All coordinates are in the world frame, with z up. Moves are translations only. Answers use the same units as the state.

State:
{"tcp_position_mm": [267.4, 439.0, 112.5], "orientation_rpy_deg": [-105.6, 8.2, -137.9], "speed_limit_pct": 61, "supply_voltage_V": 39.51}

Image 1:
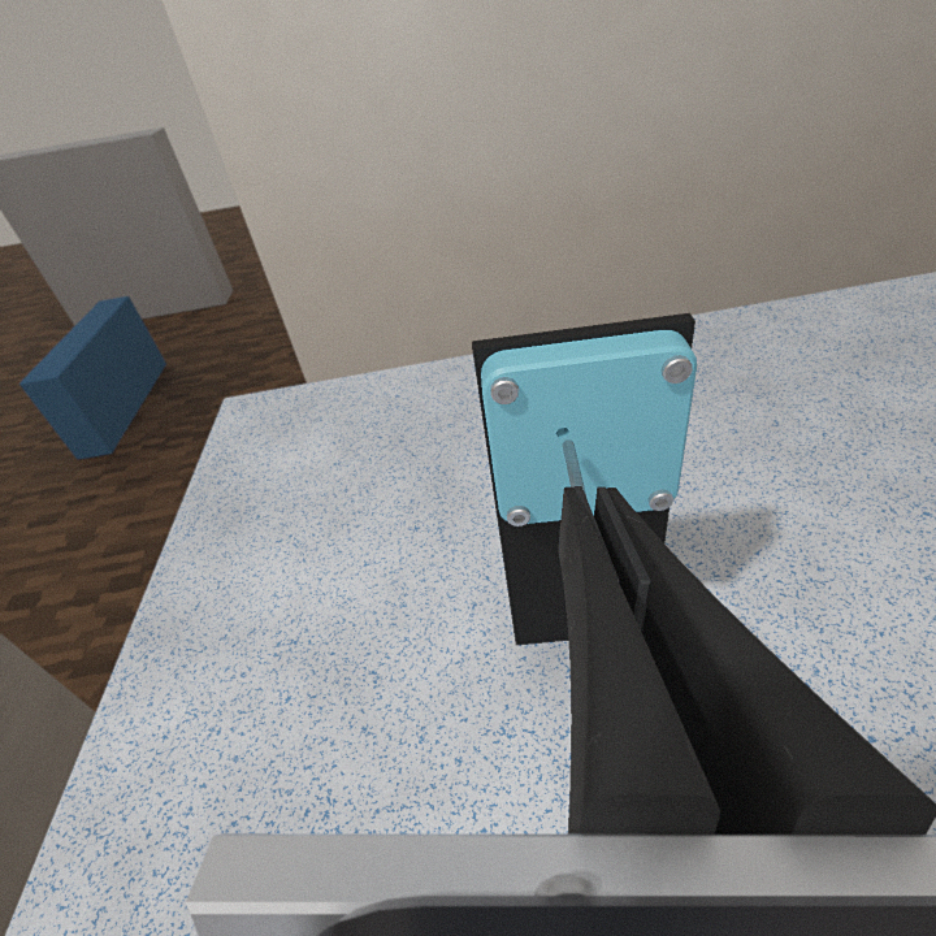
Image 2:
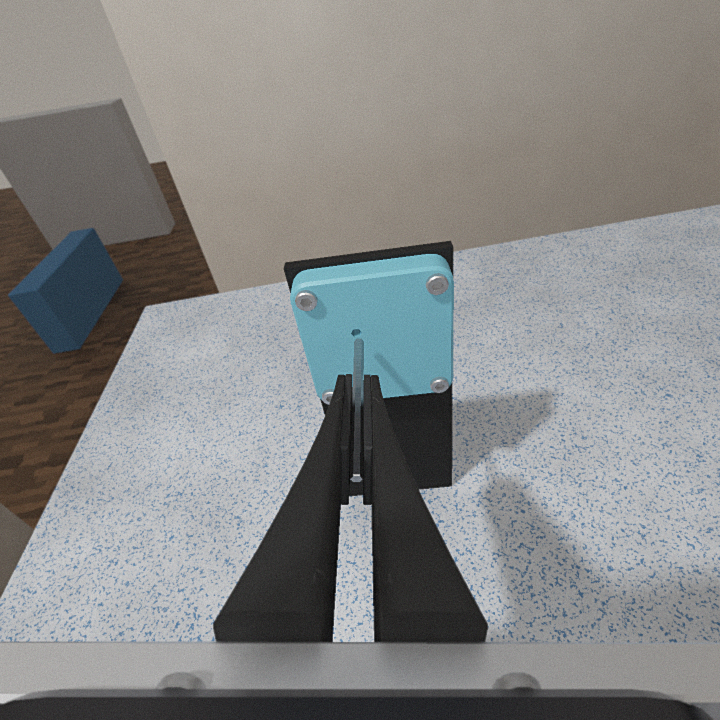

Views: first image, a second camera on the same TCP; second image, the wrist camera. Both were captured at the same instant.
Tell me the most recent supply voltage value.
39.51 V

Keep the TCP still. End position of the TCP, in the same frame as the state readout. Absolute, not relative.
[267.4, 439.0, 112.5]
